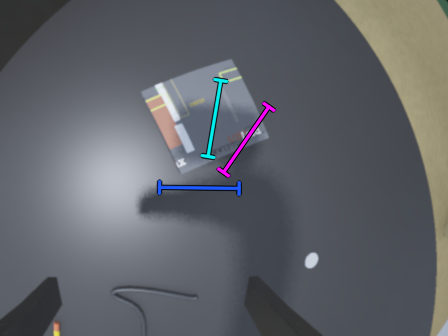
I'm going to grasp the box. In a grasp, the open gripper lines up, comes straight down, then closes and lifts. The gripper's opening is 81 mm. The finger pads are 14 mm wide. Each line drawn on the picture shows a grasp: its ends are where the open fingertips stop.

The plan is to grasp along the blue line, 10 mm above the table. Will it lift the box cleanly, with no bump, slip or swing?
No.
